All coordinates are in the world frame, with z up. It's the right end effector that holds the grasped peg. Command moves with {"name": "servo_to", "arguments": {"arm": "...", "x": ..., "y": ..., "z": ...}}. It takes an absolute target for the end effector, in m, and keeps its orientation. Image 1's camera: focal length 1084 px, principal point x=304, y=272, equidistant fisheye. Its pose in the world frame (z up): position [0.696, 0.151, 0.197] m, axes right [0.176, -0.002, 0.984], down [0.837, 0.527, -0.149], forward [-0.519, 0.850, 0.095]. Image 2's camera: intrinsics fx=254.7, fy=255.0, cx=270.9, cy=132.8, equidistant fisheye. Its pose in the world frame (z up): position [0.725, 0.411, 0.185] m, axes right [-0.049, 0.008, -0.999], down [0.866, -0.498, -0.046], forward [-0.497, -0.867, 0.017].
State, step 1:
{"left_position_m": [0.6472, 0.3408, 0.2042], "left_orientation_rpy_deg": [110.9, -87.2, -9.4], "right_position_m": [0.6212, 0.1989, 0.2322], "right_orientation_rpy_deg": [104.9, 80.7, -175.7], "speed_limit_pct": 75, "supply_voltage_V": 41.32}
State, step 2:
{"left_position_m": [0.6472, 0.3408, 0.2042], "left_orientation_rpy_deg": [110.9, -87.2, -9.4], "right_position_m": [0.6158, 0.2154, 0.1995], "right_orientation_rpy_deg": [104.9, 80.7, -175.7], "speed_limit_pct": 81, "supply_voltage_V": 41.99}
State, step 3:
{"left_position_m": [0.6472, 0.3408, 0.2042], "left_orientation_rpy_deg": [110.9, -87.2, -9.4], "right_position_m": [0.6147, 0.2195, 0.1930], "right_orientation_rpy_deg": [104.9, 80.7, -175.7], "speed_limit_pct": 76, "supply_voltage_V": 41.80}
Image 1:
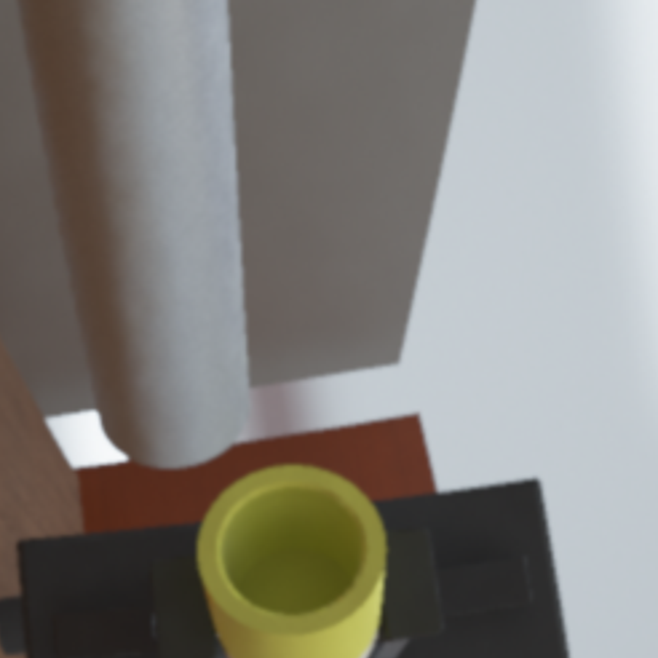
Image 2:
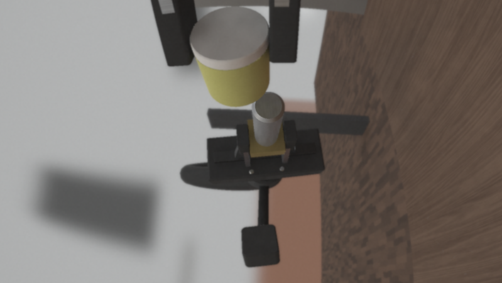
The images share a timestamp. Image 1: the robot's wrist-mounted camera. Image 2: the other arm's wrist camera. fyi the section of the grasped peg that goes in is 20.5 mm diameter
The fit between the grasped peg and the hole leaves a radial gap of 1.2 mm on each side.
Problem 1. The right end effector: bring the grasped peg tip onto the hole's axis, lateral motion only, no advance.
{"name": "servo_to", "arguments": {"arm": "right", "x": 0.6204, "y": 0.2188, "z": 0.2069}}
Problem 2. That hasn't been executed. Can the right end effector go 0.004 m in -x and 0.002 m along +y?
{"name": "servo_to", "arguments": {"arm": "right", "x": 0.6107, "y": 0.2215, "z": 0.1930}}
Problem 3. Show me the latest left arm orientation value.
[110.9, -87.2, -9.4]
